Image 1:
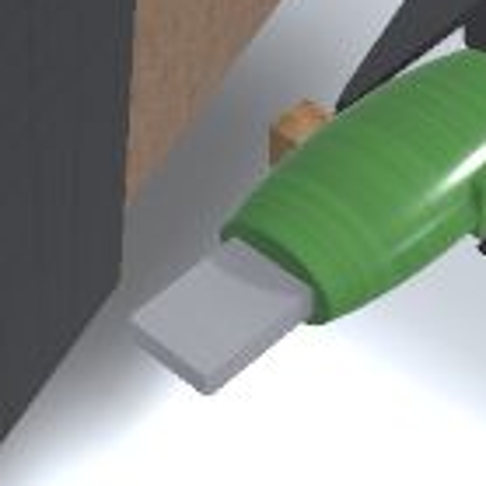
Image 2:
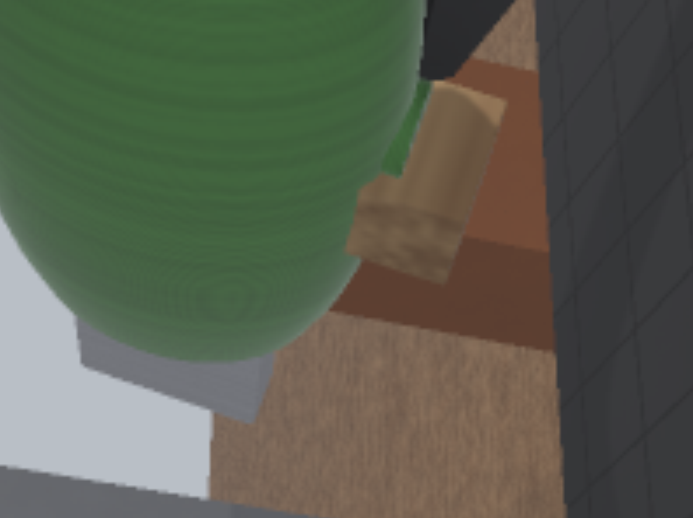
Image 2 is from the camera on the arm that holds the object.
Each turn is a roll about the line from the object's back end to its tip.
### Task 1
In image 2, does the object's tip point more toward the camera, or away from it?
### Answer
away
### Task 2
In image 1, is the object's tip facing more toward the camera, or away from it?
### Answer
toward
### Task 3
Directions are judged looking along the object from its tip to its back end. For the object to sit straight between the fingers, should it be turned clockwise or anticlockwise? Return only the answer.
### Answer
clockwise
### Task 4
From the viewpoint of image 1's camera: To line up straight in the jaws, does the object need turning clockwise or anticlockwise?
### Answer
clockwise
